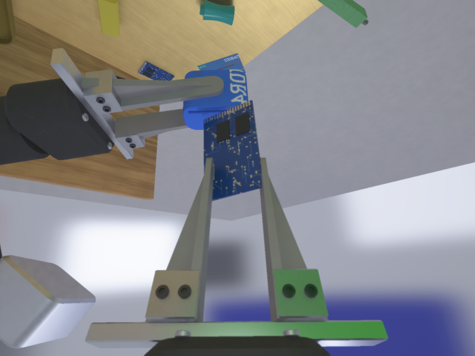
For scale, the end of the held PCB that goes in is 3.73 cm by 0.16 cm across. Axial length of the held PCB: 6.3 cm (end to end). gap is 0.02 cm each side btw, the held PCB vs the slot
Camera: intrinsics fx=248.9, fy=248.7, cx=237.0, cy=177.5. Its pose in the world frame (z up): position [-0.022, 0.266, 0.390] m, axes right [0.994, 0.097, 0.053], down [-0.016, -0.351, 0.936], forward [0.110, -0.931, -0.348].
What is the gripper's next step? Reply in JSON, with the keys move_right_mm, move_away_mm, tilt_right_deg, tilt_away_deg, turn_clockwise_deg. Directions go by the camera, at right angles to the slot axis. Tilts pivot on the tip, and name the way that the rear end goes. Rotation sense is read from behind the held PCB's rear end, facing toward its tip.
{"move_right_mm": -7.9, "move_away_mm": 3.3, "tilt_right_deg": -1, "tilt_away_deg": 3, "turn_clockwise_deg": 27}

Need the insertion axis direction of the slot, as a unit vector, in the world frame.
[0.01, -0.08, -1.00]

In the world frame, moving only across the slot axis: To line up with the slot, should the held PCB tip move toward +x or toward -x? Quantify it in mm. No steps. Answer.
-x, 7.8 mm

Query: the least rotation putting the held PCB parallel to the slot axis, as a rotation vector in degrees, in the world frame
[3, -1, 0]

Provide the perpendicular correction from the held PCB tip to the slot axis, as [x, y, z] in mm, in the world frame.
[-7.8, -3.7, 0.2]

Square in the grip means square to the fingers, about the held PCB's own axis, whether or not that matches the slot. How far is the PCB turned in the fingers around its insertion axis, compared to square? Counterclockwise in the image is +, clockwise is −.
26.6°

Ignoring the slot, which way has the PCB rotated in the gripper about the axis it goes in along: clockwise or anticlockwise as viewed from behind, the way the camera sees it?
anticlockwise

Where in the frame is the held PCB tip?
[227, 110]

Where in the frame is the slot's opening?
[215, 111]

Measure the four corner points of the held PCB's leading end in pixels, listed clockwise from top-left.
[203, 119], [251, 99], [252, 101], [204, 120]

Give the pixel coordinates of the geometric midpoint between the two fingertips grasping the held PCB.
[236, 162]

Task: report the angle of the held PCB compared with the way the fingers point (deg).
15.0°

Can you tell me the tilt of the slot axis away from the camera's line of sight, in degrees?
50.1°

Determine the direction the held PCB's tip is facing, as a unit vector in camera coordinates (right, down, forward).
[-0.07, -0.88, 0.47]

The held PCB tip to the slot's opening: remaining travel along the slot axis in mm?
1.9 mm

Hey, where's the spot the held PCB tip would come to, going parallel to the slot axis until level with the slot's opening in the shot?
[227, 108]

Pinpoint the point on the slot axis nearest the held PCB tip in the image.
[215, 113]
